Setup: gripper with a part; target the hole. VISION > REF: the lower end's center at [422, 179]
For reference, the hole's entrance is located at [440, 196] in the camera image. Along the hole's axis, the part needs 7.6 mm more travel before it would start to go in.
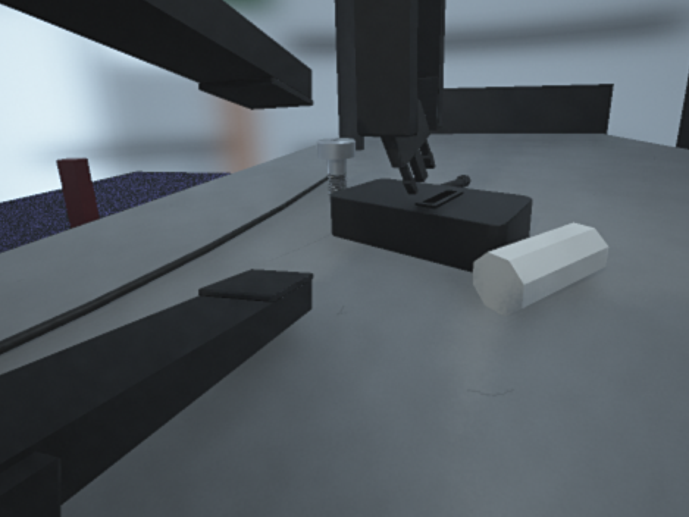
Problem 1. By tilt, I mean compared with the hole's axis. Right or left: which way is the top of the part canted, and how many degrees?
Left, 16.5 degrees
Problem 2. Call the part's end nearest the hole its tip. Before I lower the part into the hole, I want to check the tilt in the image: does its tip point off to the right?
Yes
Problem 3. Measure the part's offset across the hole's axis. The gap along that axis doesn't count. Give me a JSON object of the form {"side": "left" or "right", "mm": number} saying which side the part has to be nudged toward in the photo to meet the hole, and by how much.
{"side": "right", "mm": 9}
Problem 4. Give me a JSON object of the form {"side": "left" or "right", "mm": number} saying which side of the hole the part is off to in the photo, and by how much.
{"side": "left", "mm": 9}
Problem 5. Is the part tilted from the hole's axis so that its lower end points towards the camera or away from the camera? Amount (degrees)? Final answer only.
away, 20.6°
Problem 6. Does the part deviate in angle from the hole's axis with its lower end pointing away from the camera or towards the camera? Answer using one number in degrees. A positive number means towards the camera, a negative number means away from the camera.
-20.6
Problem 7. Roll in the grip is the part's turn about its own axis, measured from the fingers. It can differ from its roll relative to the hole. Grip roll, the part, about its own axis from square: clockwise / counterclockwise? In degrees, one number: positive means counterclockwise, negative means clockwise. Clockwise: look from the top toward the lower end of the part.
-14.1
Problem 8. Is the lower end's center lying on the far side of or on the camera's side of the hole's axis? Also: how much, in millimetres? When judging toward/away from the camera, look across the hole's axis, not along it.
Unclear from this view: somewhere between 1 mm to the camera's side and 12 mm to the far side. A closer look or another angle would help.
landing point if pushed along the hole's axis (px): [422, 193]
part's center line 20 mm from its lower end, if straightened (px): [423, 141]
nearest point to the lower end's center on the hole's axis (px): [441, 181]
